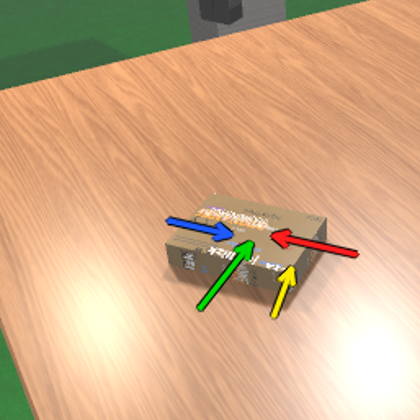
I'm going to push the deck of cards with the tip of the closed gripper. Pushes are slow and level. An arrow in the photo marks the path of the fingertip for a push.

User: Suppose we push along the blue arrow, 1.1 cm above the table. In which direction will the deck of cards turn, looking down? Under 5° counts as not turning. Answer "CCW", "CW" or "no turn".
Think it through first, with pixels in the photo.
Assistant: The push goes from [169, 220] to [229, 234].
In the photo, it goes mostly right.
The center of mass is at [248, 240].
The push's line passes through the center of mass.
Pushing right, through the center of mass, slides it with almost no turn.
Answer: no turn
